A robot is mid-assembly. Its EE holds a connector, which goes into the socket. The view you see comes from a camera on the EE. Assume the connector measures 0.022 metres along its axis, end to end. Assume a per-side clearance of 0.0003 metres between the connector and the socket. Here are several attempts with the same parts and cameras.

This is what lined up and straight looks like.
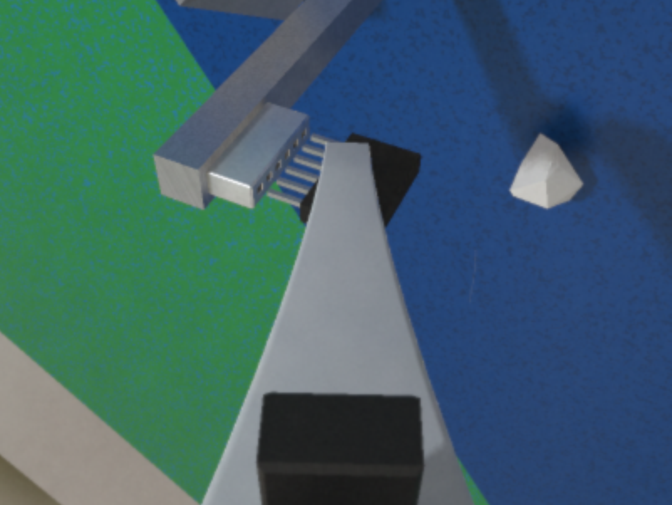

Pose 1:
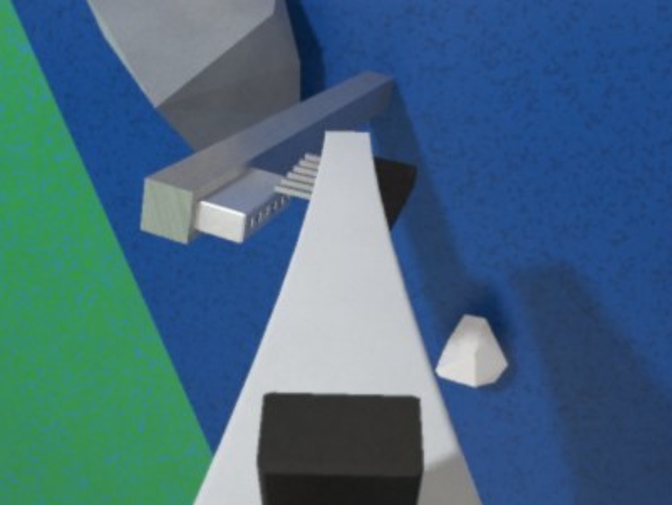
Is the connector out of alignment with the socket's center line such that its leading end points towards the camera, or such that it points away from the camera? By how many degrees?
3.2° towards
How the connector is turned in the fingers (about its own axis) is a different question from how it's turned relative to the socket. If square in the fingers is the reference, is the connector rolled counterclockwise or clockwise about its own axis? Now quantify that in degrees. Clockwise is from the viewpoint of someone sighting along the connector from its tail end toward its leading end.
20.8° clockwise
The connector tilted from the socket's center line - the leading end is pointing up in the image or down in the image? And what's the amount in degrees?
2.8° down
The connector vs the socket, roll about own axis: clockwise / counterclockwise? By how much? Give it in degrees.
3.9° counterclockwise
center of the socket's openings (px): x=270, y=209
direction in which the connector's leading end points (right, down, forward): [-0.96, -0.22, 0.19]

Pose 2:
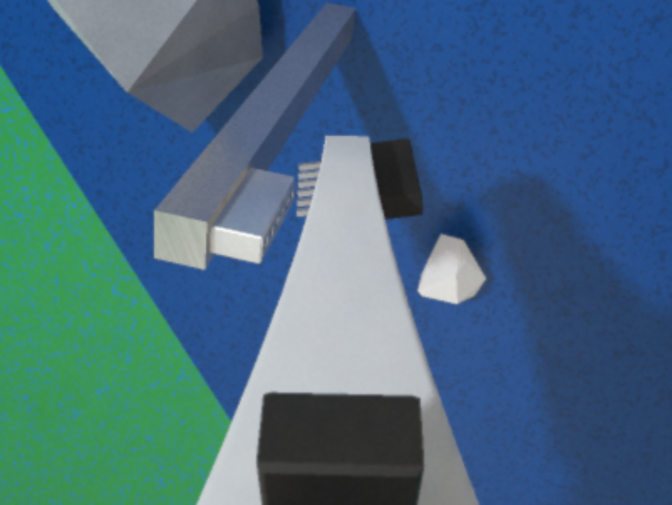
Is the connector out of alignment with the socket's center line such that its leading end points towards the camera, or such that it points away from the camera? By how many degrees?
3.6° towards
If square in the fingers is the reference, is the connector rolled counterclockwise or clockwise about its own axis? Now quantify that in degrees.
14.8° clockwise
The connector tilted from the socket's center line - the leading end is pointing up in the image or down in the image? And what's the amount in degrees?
19.1° down
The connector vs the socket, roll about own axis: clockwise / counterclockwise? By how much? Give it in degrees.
0.3° counterclockwise
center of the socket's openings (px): x=279, y=218
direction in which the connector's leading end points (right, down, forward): [-0.99, 0.12, 0.04]

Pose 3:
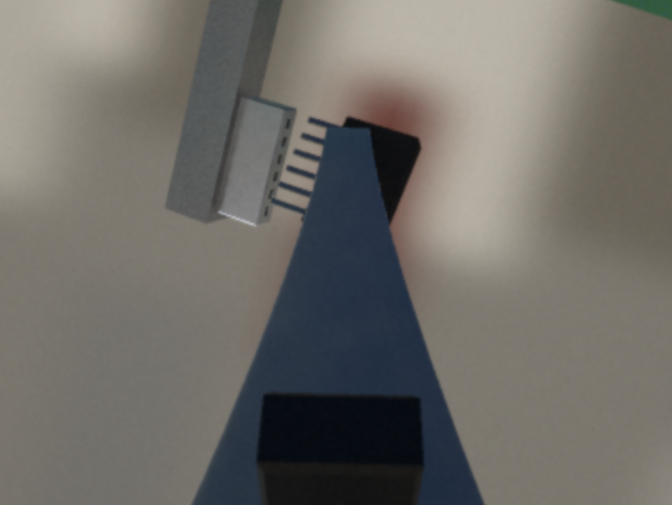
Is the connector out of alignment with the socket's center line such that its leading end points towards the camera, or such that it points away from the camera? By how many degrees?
0.0°
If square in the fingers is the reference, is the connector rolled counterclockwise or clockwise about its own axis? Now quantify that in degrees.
28.0° counterclockwise
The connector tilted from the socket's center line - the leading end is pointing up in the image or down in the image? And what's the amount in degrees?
0.0°
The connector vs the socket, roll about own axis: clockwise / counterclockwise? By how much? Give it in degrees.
27.5° clockwise
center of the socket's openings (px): x=277, y=167
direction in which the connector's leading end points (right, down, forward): [-0.90, -0.31, 0.30]

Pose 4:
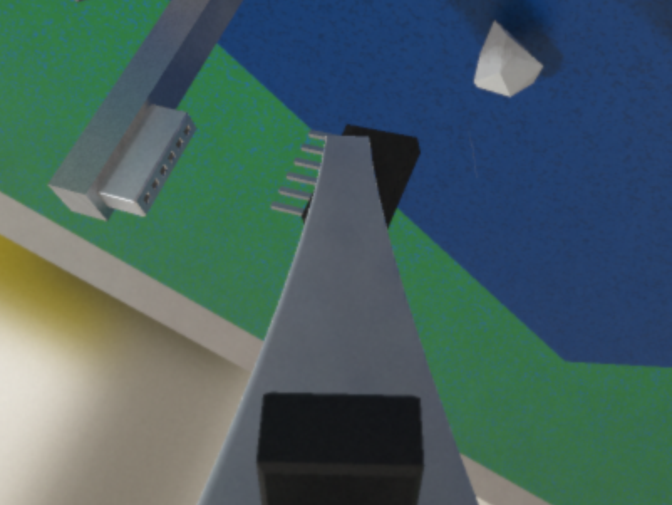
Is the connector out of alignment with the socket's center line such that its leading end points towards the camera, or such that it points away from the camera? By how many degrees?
1.3° away
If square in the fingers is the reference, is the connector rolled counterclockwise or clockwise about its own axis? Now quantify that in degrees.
14.7° counterclockwise
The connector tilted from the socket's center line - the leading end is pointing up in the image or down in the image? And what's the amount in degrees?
0.7° down
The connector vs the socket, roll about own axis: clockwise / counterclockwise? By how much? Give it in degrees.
1.5° clockwise
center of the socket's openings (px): x=167, y=163
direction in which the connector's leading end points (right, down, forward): [-0.90, -0.21, 0.38]

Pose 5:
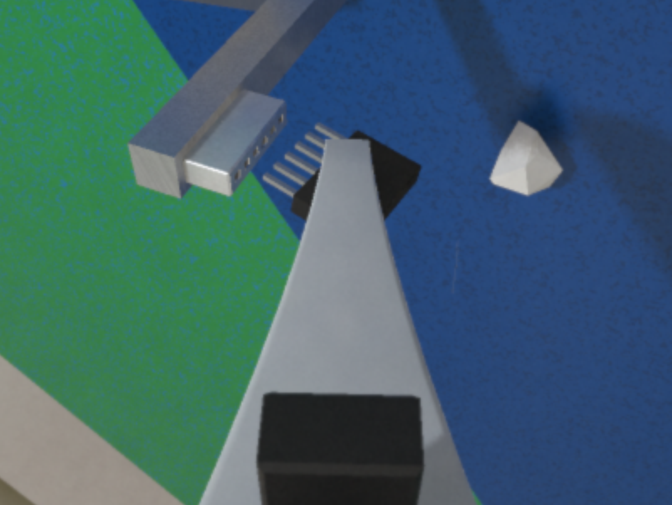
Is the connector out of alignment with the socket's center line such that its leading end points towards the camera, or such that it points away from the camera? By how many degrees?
1.1° towards
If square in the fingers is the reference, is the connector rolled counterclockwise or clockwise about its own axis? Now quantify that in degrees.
0.7° clockwise
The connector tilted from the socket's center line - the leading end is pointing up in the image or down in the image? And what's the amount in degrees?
13.0° up
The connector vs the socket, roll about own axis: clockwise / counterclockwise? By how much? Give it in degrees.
0.0°
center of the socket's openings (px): x=260, y=147
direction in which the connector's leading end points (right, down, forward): [-0.84, -0.49, 0.24]
